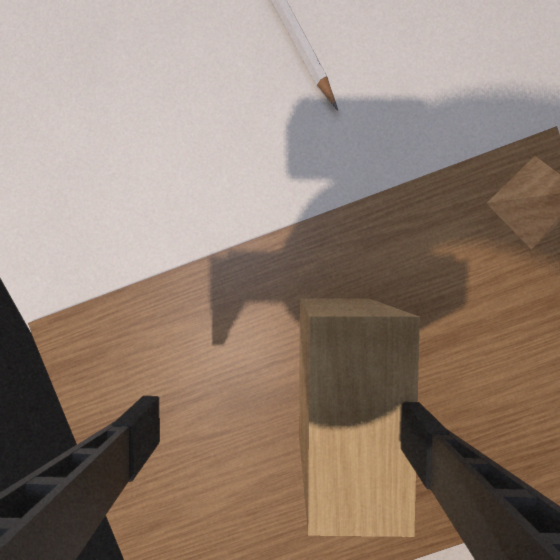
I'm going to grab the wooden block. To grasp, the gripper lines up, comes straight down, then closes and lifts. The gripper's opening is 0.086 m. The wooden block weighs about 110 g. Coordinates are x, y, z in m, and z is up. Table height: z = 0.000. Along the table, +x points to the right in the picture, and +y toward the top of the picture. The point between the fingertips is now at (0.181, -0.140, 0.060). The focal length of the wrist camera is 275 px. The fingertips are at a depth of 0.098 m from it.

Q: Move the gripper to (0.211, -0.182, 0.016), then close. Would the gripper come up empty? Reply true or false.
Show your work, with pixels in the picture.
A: Open fingertips: (254, 451) and (419, 455)
Their height above the table: 0.016 m
Way in: clear.
The fingers overlap it by 0.041 m from their tips.
Width at the pads: 0.039 m
Once gripped, the pads press on it head-on.
Weight: about 110 g
Center of mass: (345, 392), 0.039 m horizontally from the middle of where it's gripped
The pads can hold that.
Answer: false

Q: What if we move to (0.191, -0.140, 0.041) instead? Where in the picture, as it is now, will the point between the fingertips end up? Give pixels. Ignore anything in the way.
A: (302, 397)

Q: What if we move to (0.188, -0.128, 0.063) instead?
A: (298, 392)

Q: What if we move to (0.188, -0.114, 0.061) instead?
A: (297, 349)
